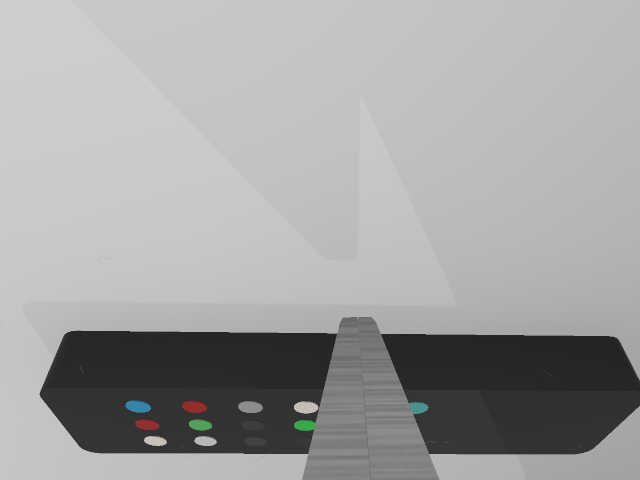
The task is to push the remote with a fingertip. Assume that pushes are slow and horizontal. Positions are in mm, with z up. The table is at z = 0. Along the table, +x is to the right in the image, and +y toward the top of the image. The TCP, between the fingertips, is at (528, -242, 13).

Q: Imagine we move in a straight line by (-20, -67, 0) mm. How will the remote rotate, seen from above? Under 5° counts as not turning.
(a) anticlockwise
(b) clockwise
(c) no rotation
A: a
